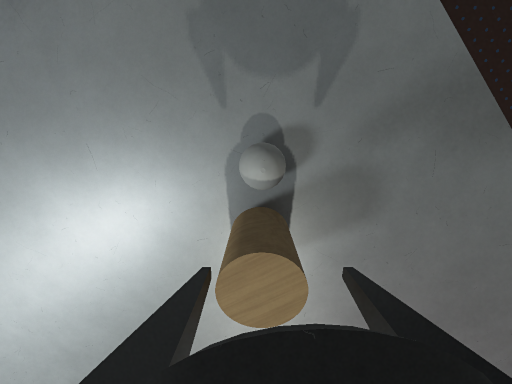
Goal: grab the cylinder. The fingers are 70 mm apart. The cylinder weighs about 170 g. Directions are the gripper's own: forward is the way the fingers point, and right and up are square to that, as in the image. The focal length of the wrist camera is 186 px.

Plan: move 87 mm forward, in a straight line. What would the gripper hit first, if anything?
The cylinder

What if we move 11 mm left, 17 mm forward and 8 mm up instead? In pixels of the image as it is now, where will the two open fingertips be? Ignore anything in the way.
(199, 241) and (314, 241)

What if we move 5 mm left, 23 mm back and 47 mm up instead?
(172, 204) and (374, 203)

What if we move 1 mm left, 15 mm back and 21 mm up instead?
(196, 254) and (362, 254)

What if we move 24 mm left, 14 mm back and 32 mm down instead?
(162, 343) and (299, 343)

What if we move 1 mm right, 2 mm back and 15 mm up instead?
(210, 250) and (350, 249)

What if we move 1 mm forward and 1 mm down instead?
(211, 272) and (341, 272)

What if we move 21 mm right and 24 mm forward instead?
(251, 246) and (358, 246)
